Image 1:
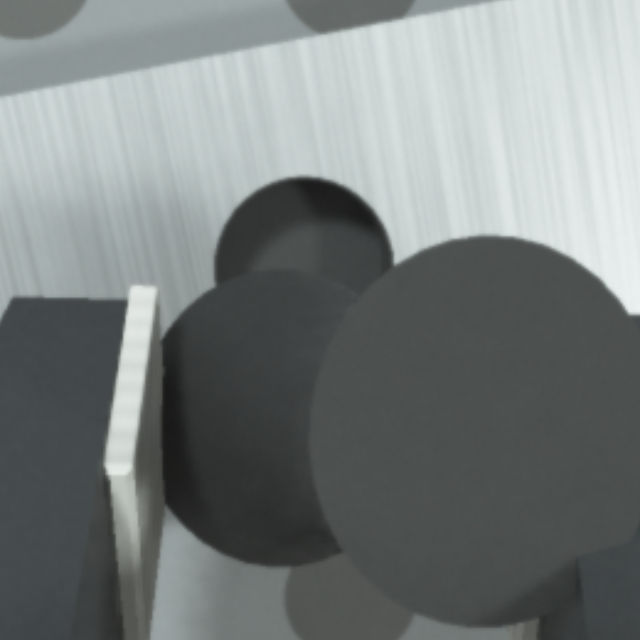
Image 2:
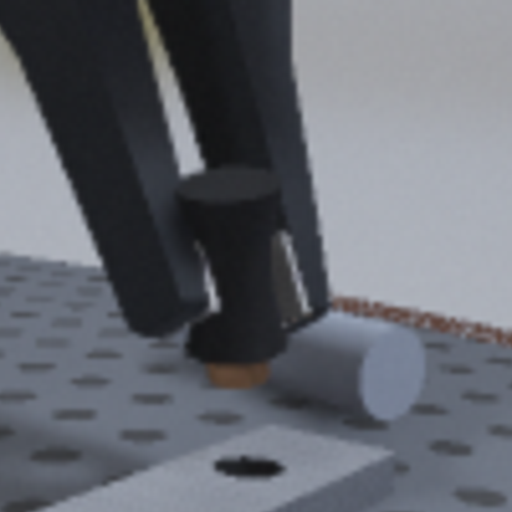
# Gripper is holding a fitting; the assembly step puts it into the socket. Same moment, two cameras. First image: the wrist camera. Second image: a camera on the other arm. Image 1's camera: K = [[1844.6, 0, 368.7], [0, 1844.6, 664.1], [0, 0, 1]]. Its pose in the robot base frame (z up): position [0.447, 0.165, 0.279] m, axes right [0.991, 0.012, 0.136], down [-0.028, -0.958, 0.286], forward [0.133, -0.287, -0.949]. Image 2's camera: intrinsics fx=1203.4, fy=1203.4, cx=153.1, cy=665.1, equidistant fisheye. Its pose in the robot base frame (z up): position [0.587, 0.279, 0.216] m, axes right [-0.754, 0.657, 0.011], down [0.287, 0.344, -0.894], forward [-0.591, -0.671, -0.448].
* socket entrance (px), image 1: (304, 270)
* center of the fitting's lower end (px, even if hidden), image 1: (251, 417)
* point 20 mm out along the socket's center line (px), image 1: (343, 301)
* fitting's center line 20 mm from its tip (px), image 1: (383, 427)
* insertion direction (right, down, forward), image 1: [-0.14, -0.29, 0.95]
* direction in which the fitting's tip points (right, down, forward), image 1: [-0.37, -0.14, 0.92]
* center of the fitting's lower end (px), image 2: (238, 375)
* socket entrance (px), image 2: (248, 467)
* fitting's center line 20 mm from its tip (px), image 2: (232, 258)
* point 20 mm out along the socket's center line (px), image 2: (253, 340)
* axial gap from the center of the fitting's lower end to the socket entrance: 12.7 mm
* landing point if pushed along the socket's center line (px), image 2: (235, 452)
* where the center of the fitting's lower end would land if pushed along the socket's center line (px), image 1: (236, 385)

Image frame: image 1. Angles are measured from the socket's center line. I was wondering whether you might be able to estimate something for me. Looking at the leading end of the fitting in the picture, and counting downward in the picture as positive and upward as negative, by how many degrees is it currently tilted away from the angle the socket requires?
+7°

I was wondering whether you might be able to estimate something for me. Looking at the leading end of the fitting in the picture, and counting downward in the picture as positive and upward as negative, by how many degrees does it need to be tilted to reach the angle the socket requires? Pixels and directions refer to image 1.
-7°

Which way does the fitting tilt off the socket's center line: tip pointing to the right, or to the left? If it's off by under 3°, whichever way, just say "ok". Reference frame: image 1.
left

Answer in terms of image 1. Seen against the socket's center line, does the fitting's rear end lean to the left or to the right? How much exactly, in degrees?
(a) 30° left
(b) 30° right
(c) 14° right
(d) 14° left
c

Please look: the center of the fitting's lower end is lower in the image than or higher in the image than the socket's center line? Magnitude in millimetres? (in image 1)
lower, 7.2 mm

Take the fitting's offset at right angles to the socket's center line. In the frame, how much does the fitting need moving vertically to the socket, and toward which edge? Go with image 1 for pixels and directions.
7.2 mm, toward the top edge

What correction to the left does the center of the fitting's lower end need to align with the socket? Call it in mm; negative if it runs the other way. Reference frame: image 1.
-4.4

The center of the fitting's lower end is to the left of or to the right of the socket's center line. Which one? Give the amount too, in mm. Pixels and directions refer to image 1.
left, 4.4 mm

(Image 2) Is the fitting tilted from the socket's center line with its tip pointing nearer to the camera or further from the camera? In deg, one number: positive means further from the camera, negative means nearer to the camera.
15

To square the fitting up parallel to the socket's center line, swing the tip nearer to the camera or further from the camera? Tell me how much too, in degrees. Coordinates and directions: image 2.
nearer, 15°
